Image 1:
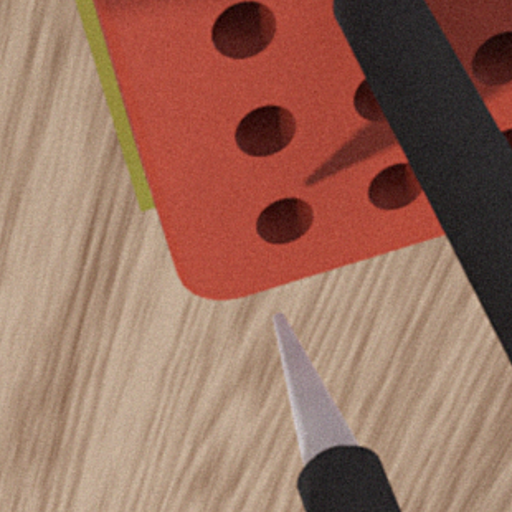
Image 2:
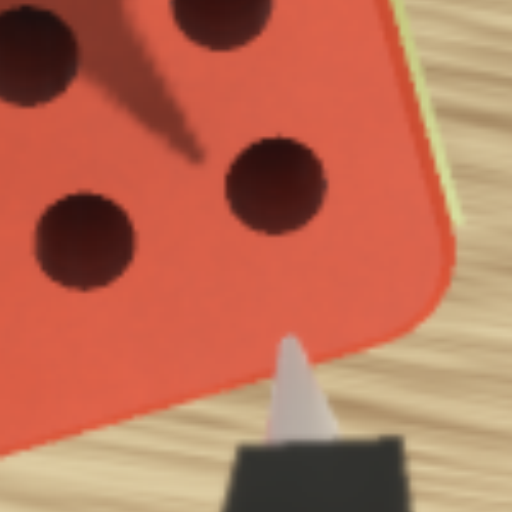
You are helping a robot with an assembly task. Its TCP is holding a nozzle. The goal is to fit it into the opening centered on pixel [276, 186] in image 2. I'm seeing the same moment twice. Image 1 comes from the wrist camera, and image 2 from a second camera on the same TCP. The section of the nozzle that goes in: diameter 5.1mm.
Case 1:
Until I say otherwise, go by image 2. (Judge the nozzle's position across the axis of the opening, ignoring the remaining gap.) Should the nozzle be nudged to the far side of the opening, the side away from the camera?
No
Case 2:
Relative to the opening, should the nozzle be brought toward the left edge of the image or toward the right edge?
It should be brought toward the right edge.
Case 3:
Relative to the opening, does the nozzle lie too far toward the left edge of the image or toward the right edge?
It lies too far toward the left edge.
